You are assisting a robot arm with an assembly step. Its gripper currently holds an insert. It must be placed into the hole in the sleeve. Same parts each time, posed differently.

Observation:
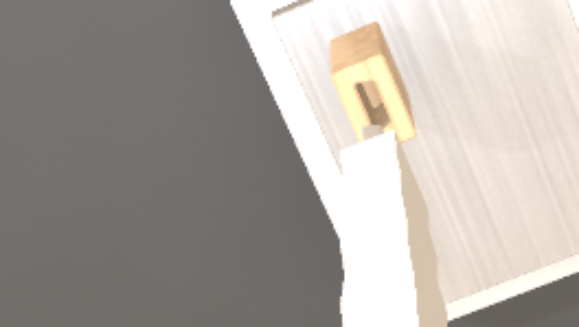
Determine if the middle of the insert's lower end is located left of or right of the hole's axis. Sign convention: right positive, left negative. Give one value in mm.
0
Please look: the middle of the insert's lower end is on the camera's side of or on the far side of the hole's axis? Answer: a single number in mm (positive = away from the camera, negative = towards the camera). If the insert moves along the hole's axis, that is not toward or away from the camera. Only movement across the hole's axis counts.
-2
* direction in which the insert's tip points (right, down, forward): [0.00, -0.37, 0.93]

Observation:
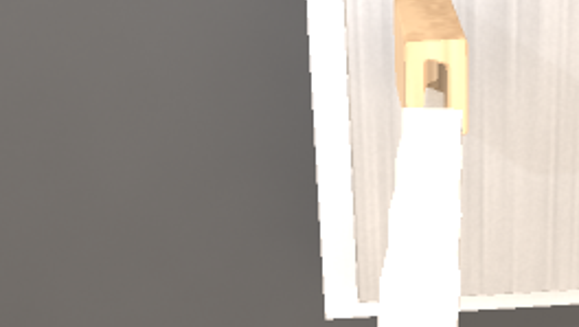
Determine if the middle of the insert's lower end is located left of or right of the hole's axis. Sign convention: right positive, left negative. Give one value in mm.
-1
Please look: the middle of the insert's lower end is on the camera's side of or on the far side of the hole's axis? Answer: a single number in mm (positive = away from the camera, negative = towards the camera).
-1
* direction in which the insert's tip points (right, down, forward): [0.09, -0.43, 0.90]
